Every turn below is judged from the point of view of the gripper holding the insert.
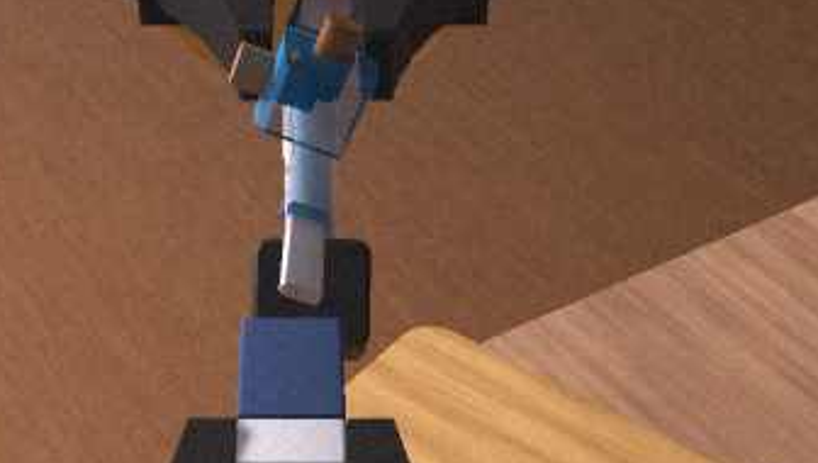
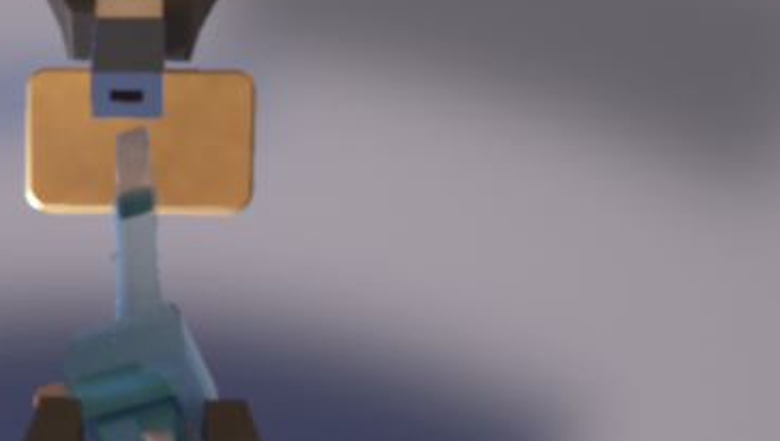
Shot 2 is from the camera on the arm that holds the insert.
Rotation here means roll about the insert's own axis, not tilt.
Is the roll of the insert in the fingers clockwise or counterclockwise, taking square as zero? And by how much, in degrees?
21° counterclockwise
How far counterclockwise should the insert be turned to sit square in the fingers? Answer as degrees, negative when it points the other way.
-21
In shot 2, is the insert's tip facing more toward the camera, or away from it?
Away
